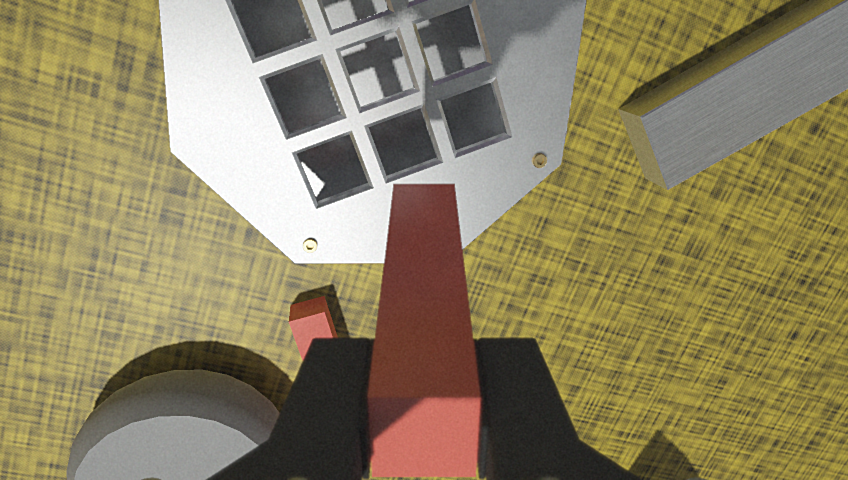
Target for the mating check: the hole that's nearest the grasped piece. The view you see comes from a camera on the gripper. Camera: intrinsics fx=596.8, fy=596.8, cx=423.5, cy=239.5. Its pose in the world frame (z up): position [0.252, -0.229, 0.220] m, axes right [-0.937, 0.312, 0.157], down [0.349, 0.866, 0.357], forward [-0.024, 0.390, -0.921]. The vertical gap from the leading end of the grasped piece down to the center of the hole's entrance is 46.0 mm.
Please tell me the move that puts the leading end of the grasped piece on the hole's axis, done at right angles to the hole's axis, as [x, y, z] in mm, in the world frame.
[-3.2, -5.2, 0.0]
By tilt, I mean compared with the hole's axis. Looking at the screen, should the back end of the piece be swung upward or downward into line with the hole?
upward
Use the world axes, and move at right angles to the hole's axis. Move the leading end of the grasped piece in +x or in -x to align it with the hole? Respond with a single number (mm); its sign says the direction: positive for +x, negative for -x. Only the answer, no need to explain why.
-3.2
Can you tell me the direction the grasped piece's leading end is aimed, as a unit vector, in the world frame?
[-0.18, -0.06, -0.98]
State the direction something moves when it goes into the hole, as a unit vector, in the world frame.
[0.00, 0.00, -1.00]
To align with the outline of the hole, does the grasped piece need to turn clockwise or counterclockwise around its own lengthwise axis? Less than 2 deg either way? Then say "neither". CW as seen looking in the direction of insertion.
counterclockwise
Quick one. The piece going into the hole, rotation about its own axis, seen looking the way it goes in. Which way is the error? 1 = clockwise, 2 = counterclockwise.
1
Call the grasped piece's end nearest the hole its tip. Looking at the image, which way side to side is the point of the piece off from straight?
Right
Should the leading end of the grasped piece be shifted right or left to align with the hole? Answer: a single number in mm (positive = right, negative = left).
1.4
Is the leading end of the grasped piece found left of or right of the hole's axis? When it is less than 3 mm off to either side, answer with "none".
none
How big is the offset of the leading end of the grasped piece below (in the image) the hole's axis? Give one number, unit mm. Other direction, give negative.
5.9
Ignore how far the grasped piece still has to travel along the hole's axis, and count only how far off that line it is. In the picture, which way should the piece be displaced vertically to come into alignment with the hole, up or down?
Up
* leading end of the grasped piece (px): x=424, y=211
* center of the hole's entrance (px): x=404, y=144
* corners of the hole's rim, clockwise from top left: x=368, y=127, x=421, y=108, x=439, y=160, x=387, y=179
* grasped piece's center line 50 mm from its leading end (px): x=424, y=344
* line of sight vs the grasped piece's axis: 25 deg
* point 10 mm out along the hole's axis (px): x=409, y=151
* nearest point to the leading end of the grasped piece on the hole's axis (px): x=429, y=186
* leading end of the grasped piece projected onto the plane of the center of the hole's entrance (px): x=400, y=164
